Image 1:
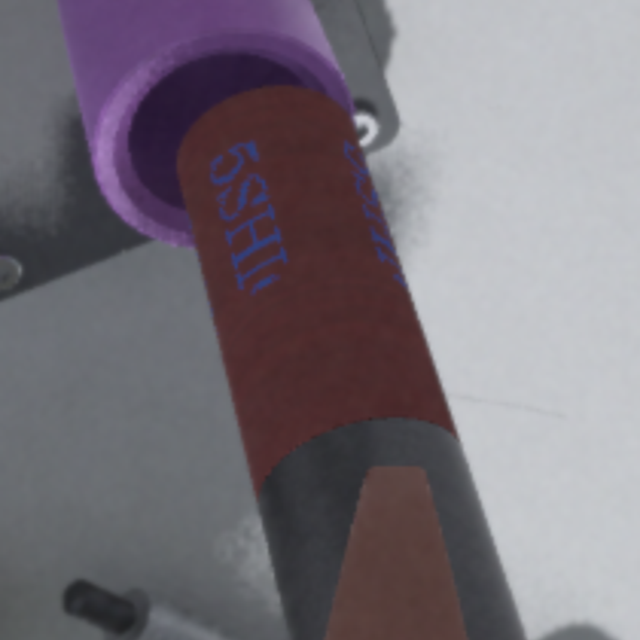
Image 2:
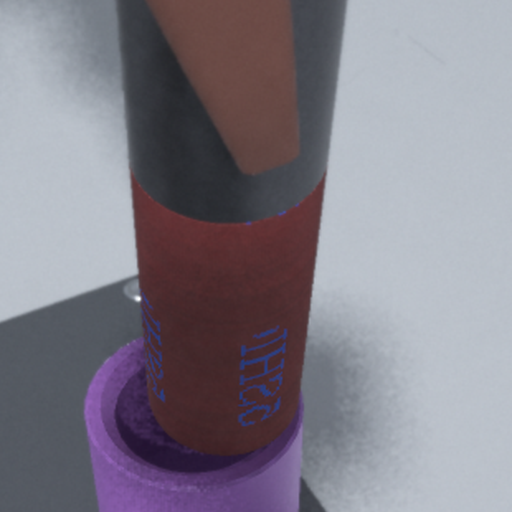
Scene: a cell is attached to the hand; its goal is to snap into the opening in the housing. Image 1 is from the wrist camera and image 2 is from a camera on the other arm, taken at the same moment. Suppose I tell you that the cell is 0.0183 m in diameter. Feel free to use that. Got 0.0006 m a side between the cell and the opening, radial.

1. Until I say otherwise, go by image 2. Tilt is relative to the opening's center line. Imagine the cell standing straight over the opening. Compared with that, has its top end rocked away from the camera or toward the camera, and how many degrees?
Toward the camera, 9.6 degrees.

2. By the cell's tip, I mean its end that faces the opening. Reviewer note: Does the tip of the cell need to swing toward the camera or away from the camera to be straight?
The tip needs to swing 9.6° toward the camera.

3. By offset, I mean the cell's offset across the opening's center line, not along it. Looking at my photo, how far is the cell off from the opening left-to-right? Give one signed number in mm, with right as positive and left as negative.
+4 mm
